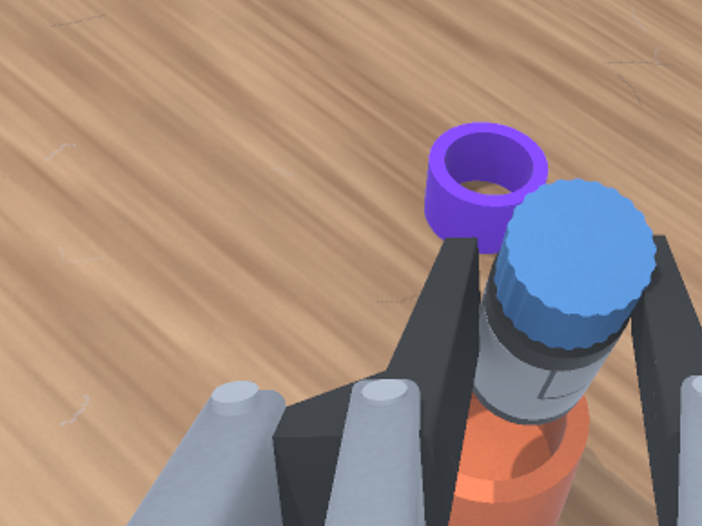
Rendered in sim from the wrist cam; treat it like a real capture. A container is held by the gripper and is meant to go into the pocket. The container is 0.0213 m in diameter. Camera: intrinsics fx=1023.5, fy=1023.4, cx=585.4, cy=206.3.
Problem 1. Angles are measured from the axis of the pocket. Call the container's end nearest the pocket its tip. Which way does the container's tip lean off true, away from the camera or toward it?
Away
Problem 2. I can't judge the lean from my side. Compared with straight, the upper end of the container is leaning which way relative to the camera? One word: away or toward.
toward
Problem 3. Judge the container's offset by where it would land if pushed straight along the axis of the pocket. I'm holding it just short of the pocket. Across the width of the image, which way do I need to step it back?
To the left.
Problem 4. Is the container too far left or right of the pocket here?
right
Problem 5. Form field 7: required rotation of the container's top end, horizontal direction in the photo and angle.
Left, 3°
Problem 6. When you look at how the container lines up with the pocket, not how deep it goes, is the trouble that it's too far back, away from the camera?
Yes
